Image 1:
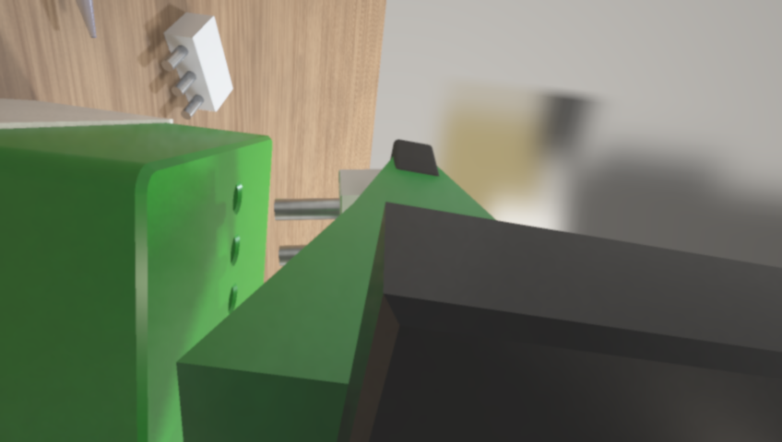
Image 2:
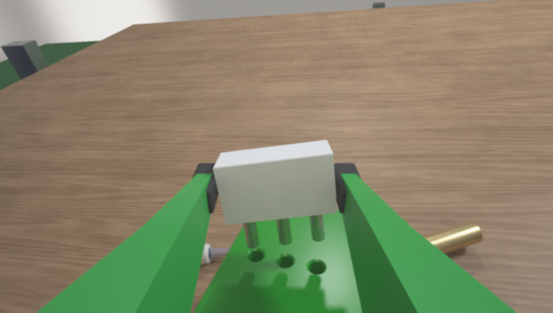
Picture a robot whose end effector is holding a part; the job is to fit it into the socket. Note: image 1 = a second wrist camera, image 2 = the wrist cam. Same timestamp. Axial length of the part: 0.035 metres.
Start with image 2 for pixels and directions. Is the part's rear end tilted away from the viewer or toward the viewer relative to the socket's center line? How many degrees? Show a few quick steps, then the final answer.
Leading end at (285, 241)
30 mm back along its center line: (274, 166)
If it were straight, that would be at (283, 170)
The difference has a component of 4.5 px away from the viewer
At about 1.52 px/mm, that's 4.5 / 1.52 = 3.0 mm
Its rear end leans asin(3.0 / 30) = 6° that way, so its leading end points toward the viewer
Answer: away, 6°

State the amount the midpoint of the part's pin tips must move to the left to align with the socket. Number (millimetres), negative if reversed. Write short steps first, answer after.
Leading end at (285, 241), socket at (285, 260)
Gap along the axis ≈ 9.9 mm
Pushed straight in, it lands at (286, 260)
Its miss has a component of 1.0 px to the right
Scale that way ≈ 2.62 px/mm
Offset = 1.0 / 2.62 = 0.4 mm
Answer: +0.4

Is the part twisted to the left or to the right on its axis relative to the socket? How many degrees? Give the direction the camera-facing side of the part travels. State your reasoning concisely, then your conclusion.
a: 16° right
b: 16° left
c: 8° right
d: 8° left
Across its leading end, its midline runs from (247, 244) to (324, 236)
Matched to the socket, that would run from (250, 238) to (324, 244)
So it's rolled about 16° to the right
Answer: a

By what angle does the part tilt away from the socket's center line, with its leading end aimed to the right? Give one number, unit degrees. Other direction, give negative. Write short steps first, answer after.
Leading end at (285, 241)
30 mm back along its center line: (274, 166)
If it were straight, that would be at (283, 170)
The difference has a component of 8.7 px to the left
At about 3.07 px/mm, that's 8.7 / 3.07 = 2.8 mm
Its rear end leans asin(2.8 / 30) = 5° that way, so its leading end points to the right
Answer: +5

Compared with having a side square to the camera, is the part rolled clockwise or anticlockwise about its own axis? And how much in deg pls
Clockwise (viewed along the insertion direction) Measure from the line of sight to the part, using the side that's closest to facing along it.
clockwise, 4°
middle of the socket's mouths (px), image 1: (235, 249)
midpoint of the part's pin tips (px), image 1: (279, 255)
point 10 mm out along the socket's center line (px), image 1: (280, 254)
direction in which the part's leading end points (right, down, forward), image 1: [-0.99, 0.02, -0.14]
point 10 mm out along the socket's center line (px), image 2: (284, 240)
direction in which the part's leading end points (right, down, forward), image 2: [0.13, 0.92, 0.37]
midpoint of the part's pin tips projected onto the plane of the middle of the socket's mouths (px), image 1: (235, 251)
